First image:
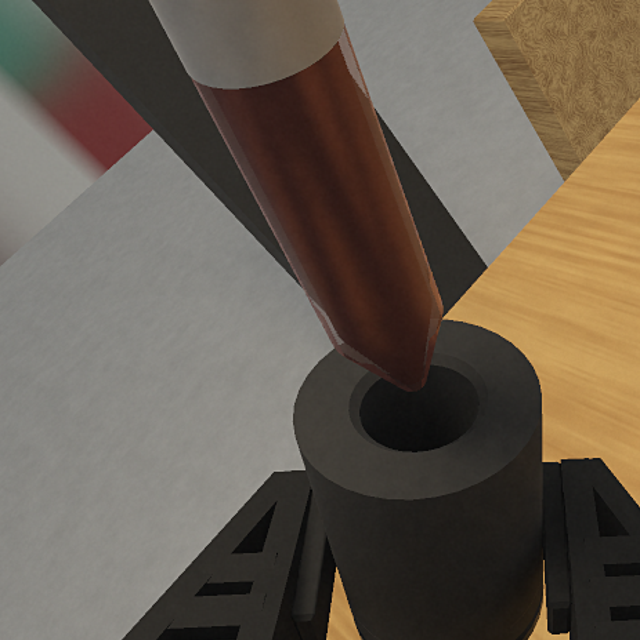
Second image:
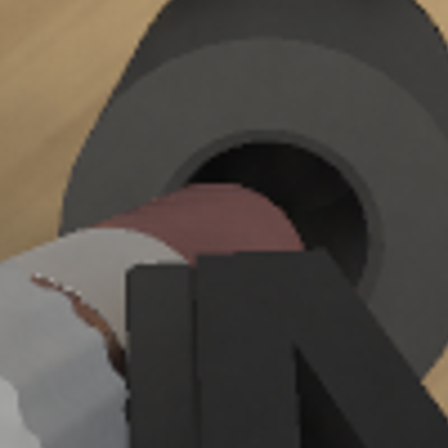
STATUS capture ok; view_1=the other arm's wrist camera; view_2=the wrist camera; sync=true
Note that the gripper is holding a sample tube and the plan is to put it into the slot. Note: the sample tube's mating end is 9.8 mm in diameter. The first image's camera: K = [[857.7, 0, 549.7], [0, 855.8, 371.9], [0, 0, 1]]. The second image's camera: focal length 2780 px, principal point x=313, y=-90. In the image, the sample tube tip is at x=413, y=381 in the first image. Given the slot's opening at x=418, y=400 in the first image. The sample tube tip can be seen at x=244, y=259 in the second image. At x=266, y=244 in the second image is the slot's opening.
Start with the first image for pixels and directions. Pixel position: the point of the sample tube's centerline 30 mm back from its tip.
x=291, y=101
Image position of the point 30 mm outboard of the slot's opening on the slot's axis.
x=373, y=109
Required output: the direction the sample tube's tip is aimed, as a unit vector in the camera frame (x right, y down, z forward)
[0.14, 0.61, 0.78]
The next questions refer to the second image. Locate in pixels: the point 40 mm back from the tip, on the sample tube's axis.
x=77, y=361
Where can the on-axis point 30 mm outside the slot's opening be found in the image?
x=232, y=409
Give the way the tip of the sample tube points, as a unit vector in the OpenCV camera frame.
[0.14, 0.02, 0.99]
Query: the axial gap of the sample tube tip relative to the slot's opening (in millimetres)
3.7 mm
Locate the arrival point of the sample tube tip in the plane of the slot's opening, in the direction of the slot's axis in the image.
x=247, y=242
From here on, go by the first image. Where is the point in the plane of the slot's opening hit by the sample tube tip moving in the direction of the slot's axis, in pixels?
x=417, y=408
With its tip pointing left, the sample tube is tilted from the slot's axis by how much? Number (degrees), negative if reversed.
-9
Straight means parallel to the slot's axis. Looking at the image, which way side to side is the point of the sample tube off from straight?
Right
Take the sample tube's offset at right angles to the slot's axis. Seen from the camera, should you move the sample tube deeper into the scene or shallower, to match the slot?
Deeper
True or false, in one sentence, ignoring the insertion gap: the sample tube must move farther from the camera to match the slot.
True, it must move farther from the camera.
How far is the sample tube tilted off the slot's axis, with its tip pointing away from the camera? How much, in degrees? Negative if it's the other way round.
5
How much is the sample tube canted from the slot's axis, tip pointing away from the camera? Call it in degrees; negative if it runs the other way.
5
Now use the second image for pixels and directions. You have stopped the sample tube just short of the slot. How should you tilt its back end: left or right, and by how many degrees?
Right, 6°
